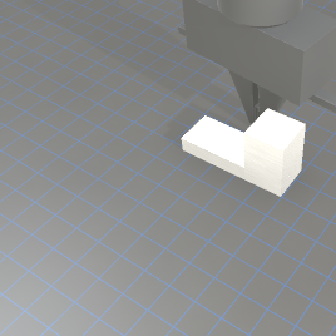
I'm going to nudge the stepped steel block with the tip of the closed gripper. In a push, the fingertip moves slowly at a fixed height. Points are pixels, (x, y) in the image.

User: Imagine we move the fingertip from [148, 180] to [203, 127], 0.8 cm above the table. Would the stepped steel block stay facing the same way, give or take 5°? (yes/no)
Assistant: no
